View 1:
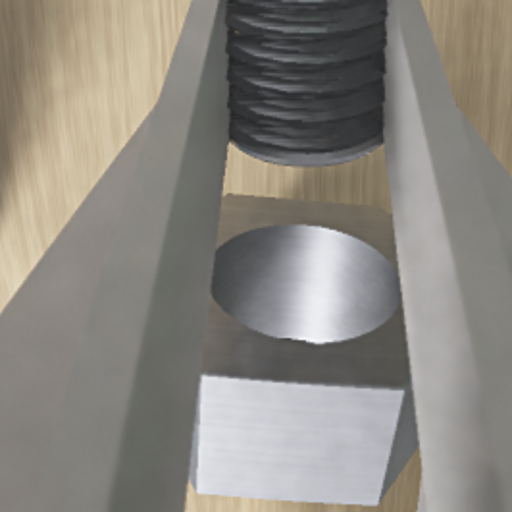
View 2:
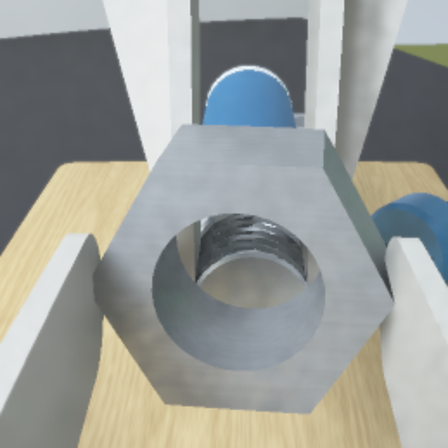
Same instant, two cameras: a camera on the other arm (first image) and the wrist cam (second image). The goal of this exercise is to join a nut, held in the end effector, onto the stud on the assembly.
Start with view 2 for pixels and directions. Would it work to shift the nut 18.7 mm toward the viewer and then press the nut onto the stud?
Not yet. That move goes the wrong way. Swing the nut's back end 5.7° to the right, pivoting on its leading end. Move the nut 18.7 mm away from the viewer. Then slide it straight on.
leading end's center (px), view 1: x=304, y=278
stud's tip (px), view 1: x=307, y=128
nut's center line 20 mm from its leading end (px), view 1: x=289, y=393
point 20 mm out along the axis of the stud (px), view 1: x=307, y=249
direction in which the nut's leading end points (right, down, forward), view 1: [0.10, -0.92, -0.38]
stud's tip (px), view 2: x=251, y=311
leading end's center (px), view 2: x=251, y=240
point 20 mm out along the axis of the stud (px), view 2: x=252, y=366
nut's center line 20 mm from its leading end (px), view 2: x=237, y=294
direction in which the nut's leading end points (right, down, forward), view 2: [0.11, -0.44, 0.89]
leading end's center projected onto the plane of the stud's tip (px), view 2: x=250, y=215
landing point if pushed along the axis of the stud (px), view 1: x=304, y=199
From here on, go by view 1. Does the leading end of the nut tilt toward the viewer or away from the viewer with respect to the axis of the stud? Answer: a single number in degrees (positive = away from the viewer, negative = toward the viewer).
-0.5
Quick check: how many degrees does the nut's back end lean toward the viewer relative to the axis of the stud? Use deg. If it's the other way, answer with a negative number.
-0.5
